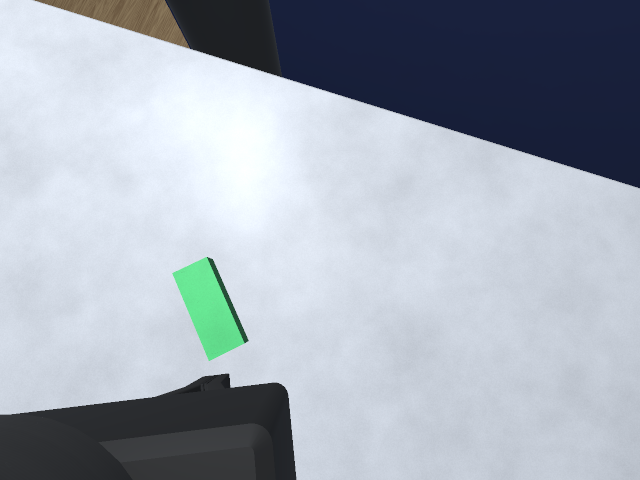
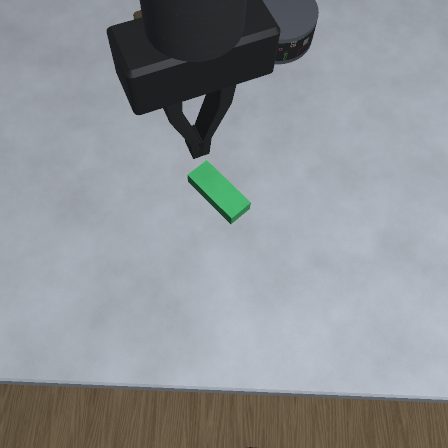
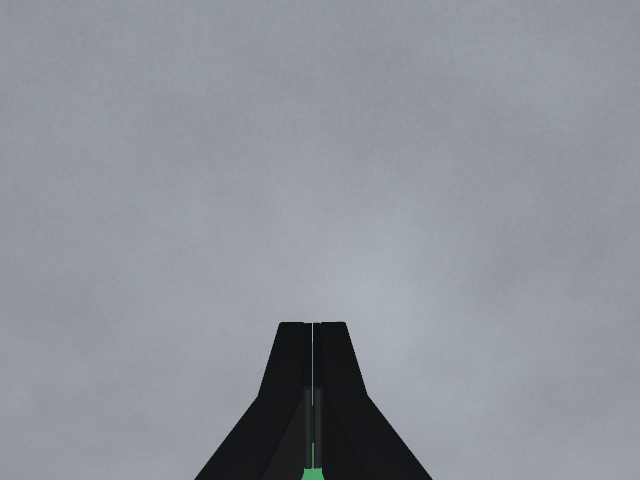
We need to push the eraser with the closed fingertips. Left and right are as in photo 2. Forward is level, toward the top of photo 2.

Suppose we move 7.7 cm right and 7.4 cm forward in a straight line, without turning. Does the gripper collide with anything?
No
